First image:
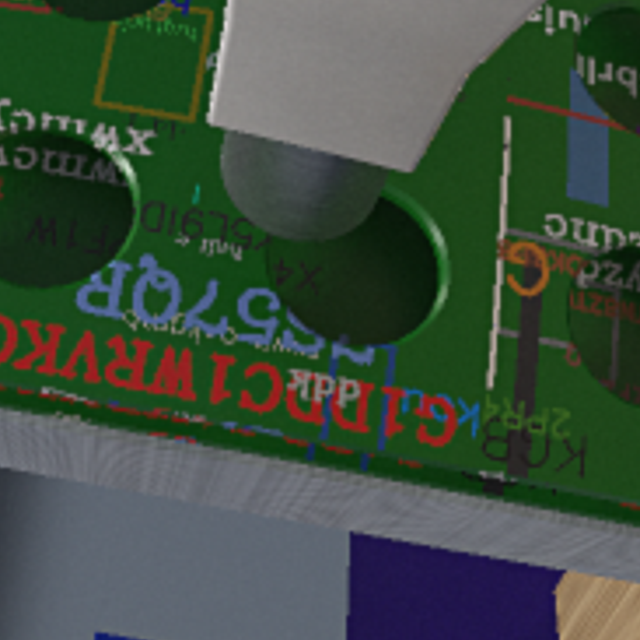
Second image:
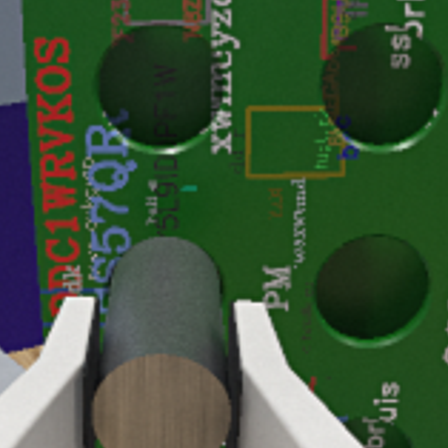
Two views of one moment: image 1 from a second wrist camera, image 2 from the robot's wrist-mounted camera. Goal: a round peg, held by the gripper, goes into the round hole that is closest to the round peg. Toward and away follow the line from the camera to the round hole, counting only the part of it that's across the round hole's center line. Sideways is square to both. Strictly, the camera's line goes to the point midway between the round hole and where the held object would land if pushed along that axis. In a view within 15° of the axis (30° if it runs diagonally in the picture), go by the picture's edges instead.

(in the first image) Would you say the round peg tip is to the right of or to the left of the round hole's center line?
left
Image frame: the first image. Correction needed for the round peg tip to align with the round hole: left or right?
right
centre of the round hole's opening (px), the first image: (358, 260)
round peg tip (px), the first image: (302, 167)
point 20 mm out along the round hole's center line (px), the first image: (387, 201)
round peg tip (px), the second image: (165, 287)
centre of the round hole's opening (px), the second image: (165, 296)
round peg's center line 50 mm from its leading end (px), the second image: (161, 411)
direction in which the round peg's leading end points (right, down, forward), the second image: [-0.02, -0.38, 0.92]
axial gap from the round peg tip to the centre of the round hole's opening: 23.7 mm
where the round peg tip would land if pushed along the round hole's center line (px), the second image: (166, 244)
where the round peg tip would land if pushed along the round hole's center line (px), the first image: (276, 240)
